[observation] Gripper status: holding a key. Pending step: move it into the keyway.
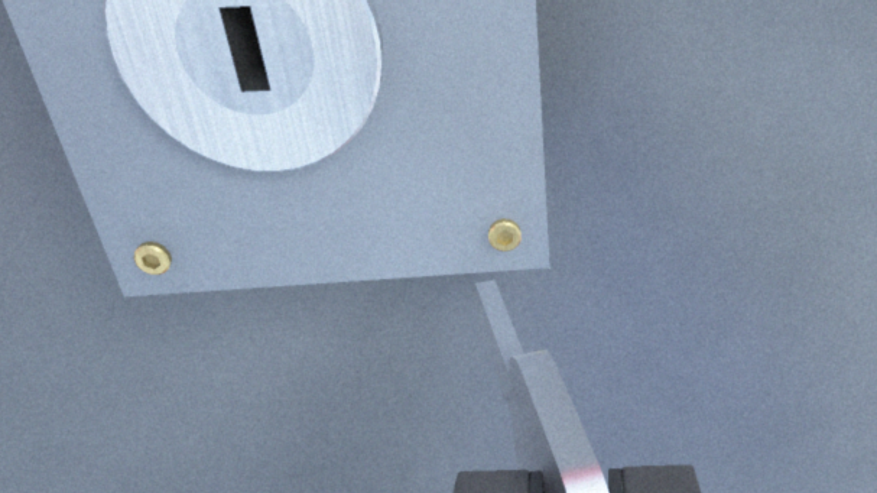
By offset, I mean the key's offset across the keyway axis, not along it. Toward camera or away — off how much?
22 mm away from the camera.
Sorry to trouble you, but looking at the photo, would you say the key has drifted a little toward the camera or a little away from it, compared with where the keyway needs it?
away
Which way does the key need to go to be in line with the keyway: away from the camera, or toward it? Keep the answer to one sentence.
It needs to go toward the camera.
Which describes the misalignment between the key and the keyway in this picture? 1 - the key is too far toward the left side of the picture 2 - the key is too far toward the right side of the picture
2
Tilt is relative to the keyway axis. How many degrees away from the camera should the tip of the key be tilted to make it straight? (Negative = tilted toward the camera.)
2°
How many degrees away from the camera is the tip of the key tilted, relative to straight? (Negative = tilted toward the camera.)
-2°
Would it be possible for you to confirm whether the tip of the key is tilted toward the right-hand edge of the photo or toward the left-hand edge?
It is tilted toward the left-hand edge.
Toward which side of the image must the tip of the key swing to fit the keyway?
Right
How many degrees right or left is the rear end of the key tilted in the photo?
13° right.
